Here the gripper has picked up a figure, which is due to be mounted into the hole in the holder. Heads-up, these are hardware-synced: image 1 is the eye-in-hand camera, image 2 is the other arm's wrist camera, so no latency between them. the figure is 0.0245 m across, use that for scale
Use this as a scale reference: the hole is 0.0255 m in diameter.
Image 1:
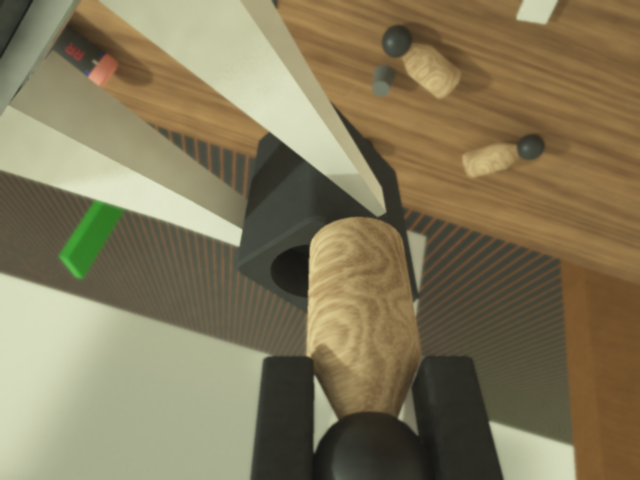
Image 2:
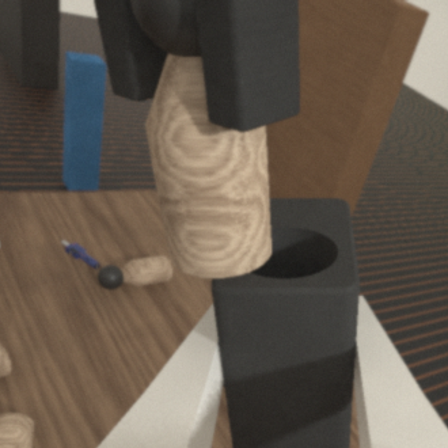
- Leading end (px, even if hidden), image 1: (356, 248)
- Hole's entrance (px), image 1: (314, 273)
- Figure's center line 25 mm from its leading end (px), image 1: (361, 332)
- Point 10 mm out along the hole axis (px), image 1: (314, 303)
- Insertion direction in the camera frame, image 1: [0.01, -0.74, 0.67]
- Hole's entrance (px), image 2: (286, 251)
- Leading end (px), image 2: (221, 252)
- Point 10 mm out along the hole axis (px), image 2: (284, 213)
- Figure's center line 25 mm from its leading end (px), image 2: (209, 150)
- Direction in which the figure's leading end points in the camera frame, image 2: [0.00, 0.80, 0.60]
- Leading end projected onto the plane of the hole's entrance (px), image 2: (221, 253)
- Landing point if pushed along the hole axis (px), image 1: (356, 248)
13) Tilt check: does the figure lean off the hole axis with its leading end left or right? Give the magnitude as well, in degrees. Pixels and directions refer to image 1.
0 degrees
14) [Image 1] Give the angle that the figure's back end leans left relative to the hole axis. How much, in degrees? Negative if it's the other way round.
0
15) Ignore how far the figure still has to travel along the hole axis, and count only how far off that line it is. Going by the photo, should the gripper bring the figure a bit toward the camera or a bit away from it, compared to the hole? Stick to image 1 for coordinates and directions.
A bit away from the camera, 10.7 mm.
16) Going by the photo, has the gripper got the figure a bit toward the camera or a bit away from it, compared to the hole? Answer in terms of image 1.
A bit toward the camera, 10.7 mm.
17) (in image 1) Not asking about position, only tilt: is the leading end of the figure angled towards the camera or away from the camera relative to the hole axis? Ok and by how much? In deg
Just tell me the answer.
0 degrees
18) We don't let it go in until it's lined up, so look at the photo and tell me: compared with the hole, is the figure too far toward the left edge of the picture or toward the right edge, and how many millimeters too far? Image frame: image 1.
Toward the right edge, 11.5 mm
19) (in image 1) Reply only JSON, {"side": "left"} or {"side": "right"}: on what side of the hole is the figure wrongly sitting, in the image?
{"side": "right"}
